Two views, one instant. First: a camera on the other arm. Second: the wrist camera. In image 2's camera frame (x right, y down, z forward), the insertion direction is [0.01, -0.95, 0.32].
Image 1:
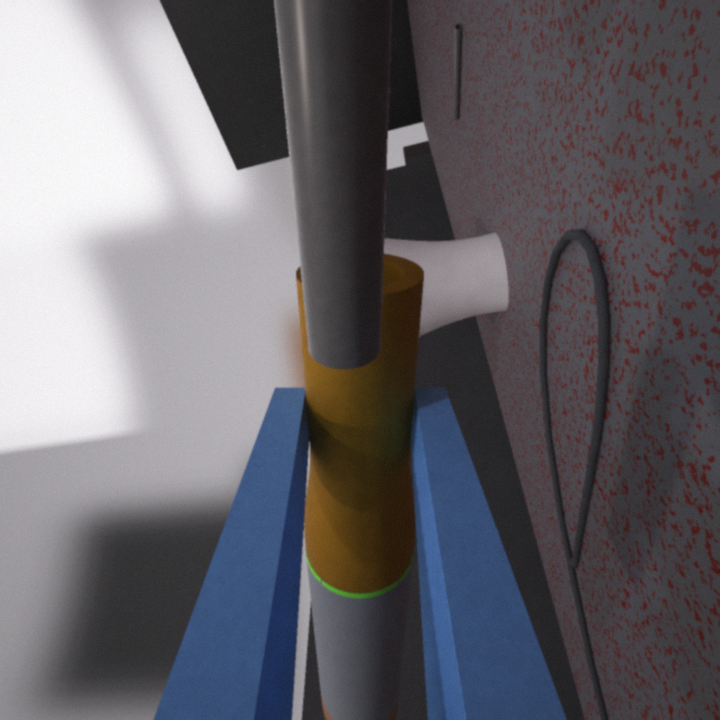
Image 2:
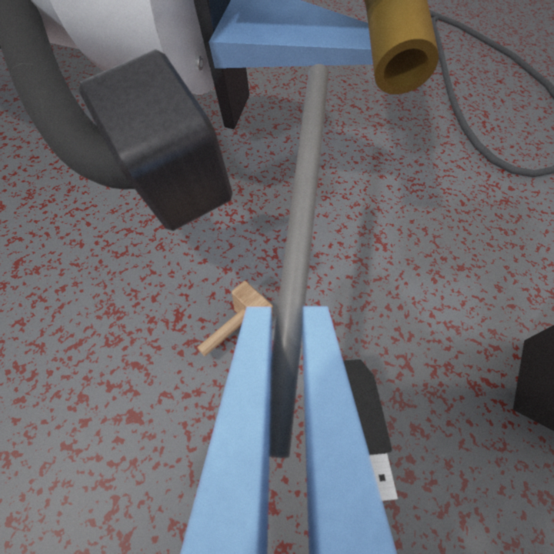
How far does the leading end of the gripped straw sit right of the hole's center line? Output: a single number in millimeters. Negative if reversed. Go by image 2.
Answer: -24.7
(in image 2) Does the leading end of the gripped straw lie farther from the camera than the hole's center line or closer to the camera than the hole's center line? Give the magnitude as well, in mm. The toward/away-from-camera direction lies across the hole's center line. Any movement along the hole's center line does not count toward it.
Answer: Closer, 9.1 mm
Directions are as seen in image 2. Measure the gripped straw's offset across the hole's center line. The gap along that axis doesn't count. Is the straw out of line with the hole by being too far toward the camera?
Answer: Yes
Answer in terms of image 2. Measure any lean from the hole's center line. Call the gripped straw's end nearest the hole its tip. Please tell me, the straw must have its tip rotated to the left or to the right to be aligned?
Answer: To the left.
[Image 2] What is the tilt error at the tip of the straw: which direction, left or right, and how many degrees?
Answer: Right, 7°
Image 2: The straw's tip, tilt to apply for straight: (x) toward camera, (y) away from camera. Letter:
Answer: x
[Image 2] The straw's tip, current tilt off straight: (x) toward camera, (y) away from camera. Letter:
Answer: y
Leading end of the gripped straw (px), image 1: [344, 346]
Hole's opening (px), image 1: [359, 271]
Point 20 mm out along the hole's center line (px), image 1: [359, 106]
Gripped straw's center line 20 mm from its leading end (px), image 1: [335, 57]
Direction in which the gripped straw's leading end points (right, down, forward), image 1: [0.00, 0.78, 0.62]
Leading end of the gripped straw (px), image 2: [318, 73]
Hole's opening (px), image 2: [405, 69]
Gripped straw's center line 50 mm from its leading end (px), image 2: [301, 223]
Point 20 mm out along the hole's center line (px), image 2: [414, 122]
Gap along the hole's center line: 2.6 mm
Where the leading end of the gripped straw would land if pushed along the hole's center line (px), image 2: [318, 67]
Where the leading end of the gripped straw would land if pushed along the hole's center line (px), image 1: [345, 372]
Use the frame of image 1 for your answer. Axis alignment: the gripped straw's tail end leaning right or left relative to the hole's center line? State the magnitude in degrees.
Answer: 0 degrees
